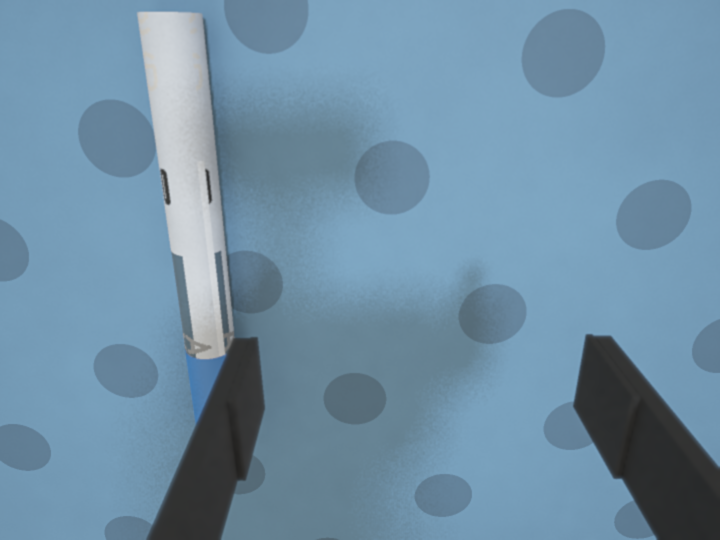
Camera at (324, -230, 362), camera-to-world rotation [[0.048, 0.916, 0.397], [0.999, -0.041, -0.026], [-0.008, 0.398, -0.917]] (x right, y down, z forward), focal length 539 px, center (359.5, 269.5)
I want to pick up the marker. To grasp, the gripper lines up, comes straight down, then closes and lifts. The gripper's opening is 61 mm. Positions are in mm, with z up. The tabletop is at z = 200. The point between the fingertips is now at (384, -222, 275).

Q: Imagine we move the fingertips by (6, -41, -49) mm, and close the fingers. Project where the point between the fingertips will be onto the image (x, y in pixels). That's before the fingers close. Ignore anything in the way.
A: (259, 295)

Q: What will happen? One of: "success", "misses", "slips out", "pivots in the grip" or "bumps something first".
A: misses

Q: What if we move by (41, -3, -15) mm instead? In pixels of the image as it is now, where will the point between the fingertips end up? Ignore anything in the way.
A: (402, 478)

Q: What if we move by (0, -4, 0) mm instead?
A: (401, 371)

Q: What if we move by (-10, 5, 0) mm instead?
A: (444, 323)

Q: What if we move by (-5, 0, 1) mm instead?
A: (418, 353)

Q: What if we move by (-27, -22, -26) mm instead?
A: (305, 201)

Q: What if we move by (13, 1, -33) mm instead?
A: (413, 342)
